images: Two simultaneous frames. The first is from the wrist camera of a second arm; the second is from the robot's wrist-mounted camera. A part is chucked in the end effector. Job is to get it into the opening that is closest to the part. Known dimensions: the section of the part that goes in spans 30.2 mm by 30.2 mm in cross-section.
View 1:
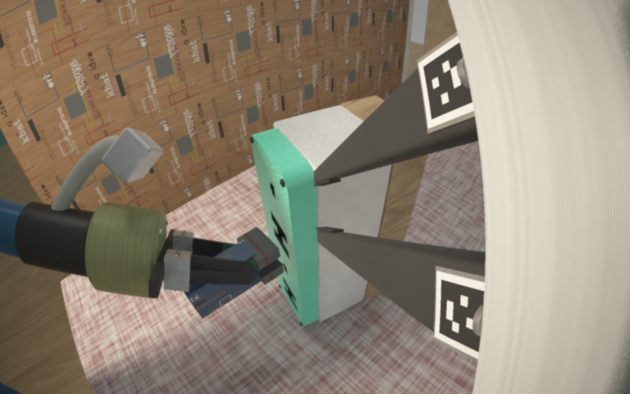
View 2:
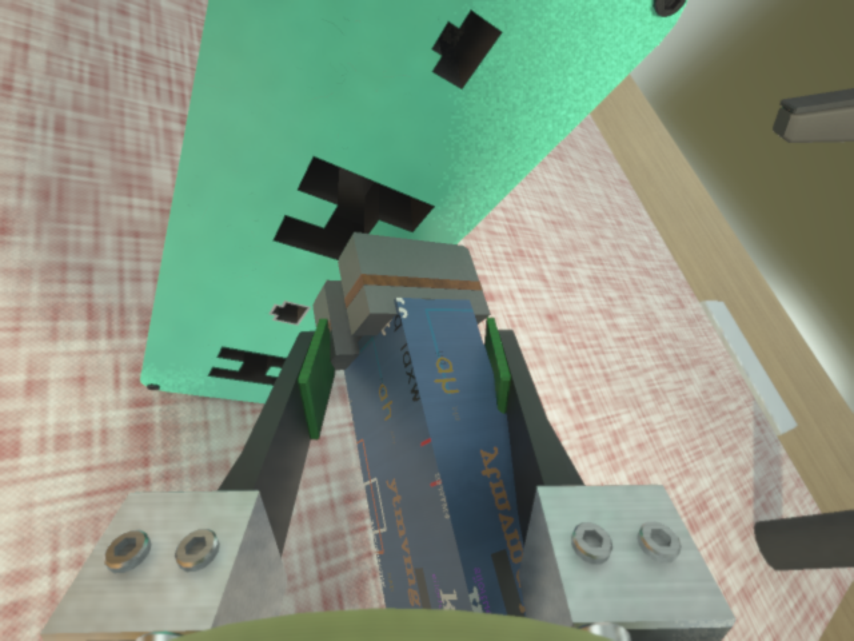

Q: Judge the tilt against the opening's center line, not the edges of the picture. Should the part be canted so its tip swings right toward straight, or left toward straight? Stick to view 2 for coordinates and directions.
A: Right
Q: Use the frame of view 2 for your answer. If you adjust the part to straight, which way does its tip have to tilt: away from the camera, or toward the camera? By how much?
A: Away from the camera, 5 degrees
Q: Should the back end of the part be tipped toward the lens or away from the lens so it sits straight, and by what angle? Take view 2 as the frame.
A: Toward the lens, 5°
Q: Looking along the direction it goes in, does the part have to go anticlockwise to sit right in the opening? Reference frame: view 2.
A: No
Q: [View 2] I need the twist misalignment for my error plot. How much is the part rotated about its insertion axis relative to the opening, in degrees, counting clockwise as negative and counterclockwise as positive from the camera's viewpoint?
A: 4°
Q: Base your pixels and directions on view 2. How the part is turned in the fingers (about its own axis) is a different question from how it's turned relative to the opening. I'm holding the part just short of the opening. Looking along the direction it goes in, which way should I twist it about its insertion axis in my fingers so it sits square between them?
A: Counterclockwise
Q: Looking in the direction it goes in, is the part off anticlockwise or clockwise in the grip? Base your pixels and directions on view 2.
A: clockwise
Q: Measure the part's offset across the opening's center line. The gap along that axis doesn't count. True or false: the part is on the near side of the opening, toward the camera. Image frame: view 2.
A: False
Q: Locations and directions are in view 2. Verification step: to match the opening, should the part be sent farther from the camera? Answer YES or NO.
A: NO
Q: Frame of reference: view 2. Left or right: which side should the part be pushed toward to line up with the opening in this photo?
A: left
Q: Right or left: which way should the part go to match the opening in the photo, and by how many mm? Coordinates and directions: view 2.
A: Left, 9.1 mm
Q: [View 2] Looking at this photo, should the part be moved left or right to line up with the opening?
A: It should be moved left.
